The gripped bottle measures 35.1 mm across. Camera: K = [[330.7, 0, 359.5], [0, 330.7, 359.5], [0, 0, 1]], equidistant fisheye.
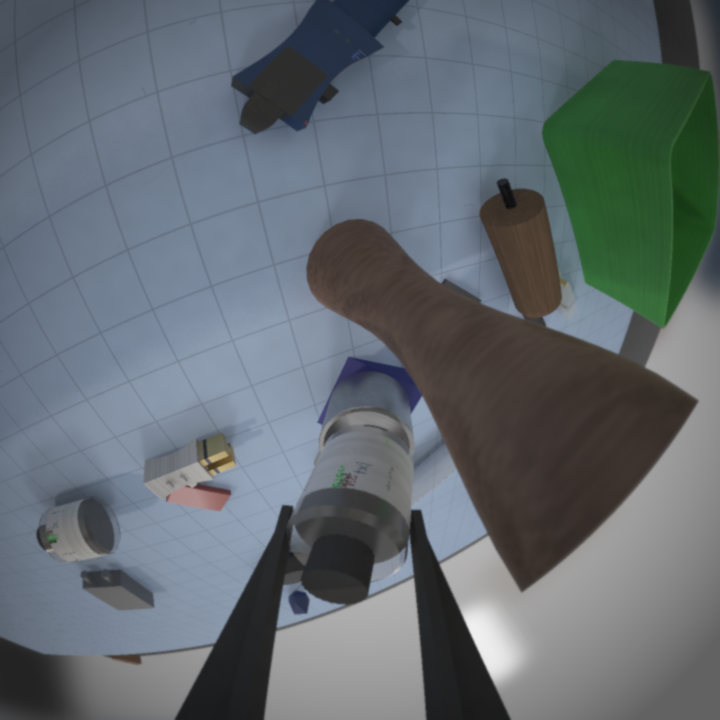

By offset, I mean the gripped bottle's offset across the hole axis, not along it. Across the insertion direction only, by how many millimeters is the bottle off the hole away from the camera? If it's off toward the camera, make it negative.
-6.0 mm
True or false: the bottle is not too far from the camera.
True
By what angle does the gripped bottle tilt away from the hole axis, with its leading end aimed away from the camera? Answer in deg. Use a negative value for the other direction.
3
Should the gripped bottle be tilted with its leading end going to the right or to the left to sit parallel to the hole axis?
left
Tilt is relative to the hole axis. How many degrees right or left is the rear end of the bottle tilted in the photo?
6° left.
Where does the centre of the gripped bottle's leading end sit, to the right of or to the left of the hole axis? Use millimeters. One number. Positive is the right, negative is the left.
0.9
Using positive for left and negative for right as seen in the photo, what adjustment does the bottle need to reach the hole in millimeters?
+0.9 mm
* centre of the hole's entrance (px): [366, 448]
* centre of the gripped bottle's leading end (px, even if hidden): [367, 460]
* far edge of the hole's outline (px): [364, 479]
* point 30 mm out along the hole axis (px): [362, 497]
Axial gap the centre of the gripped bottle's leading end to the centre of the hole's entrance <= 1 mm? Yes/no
no
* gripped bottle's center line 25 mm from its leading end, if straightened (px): [364, 508]
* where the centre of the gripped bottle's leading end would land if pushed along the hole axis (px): [369, 437]
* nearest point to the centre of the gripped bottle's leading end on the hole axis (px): [364, 472]
